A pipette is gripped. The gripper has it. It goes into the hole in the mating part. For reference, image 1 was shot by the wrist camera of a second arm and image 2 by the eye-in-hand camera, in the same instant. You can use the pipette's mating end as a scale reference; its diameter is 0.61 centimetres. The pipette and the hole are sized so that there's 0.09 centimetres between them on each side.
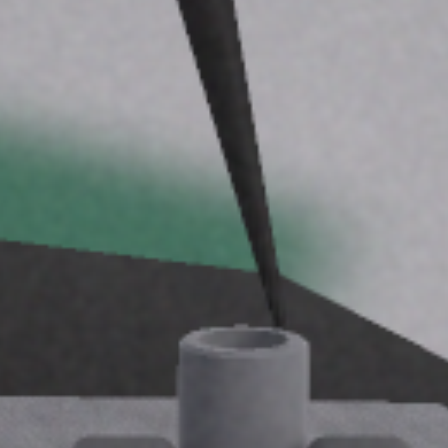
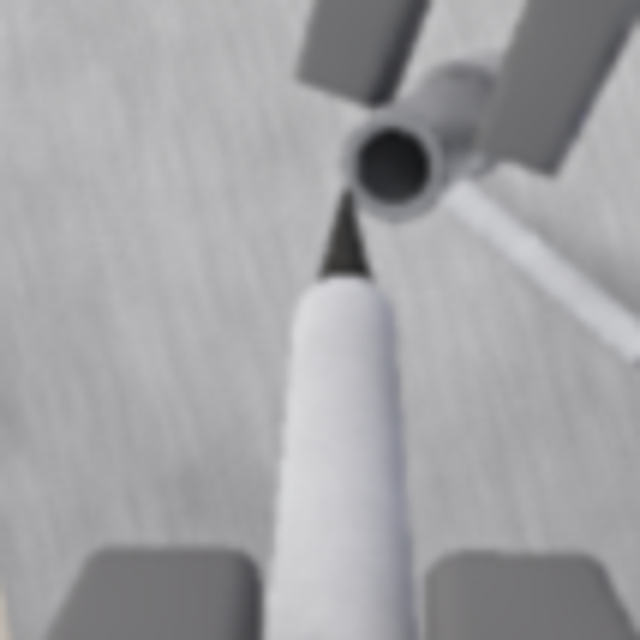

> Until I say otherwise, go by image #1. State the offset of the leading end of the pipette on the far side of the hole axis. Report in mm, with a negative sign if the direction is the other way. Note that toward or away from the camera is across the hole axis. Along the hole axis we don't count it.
4

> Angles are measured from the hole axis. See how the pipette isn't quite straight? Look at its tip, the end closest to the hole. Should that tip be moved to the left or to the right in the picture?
Left

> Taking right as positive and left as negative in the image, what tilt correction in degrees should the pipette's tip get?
-14°
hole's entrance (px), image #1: (243, 338)
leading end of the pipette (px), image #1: (281, 325)
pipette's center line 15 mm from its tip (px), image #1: (243, 163)
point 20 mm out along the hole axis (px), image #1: (245, 106)
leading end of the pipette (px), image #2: (346, 194)
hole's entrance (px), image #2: (392, 166)
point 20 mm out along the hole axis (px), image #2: (349, 196)
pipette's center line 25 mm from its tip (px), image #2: (345, 269)
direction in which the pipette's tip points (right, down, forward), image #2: [0.03, -0.24, 0.97]
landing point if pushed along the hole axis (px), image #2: (346, 194)
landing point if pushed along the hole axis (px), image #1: (281, 328)

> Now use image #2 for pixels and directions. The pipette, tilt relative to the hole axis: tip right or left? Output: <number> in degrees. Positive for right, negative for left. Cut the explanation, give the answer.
-12

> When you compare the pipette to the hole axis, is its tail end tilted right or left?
right

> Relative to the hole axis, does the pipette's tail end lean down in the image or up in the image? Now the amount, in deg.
down, 6°

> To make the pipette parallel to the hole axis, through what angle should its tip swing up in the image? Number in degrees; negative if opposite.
-6

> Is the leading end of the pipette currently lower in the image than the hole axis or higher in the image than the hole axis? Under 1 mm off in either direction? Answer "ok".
lower
